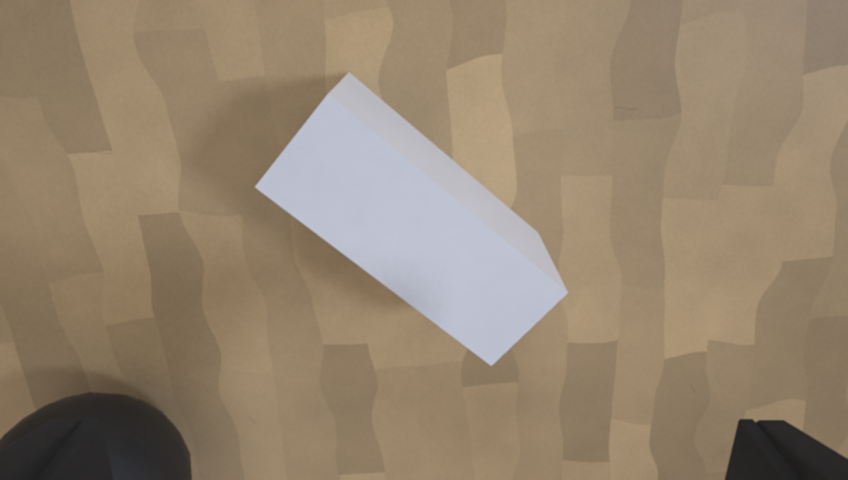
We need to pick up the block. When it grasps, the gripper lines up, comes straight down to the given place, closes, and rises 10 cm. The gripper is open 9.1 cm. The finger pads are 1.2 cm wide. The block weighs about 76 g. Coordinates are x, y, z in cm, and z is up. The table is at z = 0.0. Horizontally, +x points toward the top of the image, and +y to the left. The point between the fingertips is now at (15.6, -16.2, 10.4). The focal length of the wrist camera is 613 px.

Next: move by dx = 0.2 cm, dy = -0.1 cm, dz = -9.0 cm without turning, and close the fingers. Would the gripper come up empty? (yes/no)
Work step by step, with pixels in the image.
Open fingertips: (260, 225) and (584, 226)
Their height above the table: 1.5 cm
Way in: clear.
The fingers overlap it by 2.7 cm from their tips.
Width at the pads: 5.8 cm
Once gripped, the pads press on it about 10° from head-on.
Weight: about 76 g
Center of mass: (417, 213), 0.9 cm horizontally from the middle of where it's gripped
The pads can hold that.
Answer: no

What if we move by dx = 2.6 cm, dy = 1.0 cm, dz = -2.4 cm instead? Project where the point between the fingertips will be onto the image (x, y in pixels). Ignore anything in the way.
(360, 227)

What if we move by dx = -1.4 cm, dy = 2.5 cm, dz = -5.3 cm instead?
(314, 344)

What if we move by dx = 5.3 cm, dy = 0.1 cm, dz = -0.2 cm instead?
(411, 81)
